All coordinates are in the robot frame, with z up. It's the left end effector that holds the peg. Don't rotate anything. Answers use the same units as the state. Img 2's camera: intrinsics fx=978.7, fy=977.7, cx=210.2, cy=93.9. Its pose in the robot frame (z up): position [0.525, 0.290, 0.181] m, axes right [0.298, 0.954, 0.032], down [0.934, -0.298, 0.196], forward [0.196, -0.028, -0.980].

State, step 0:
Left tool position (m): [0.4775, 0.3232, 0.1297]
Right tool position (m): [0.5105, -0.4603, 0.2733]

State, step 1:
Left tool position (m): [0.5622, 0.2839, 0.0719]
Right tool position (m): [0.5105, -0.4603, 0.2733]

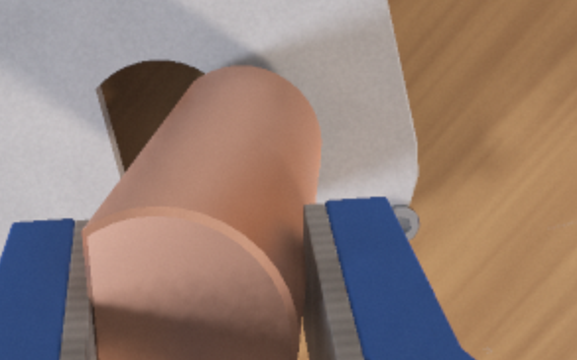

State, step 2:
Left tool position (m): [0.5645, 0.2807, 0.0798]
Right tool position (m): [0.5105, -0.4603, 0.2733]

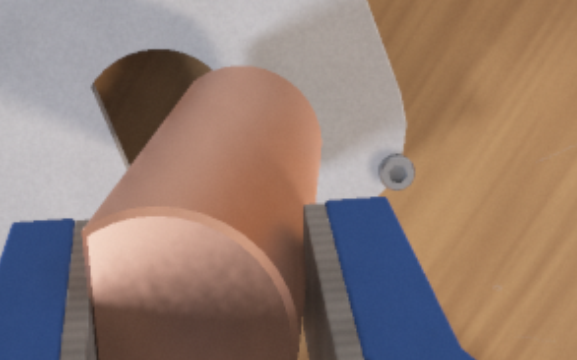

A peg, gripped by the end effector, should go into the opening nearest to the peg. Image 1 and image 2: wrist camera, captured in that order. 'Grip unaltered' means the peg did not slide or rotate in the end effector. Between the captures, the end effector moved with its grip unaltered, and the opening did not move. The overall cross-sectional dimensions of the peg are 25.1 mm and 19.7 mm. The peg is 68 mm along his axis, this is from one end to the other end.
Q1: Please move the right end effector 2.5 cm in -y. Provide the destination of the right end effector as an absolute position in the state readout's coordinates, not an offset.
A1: [0.5105, -0.4853, 0.2733]
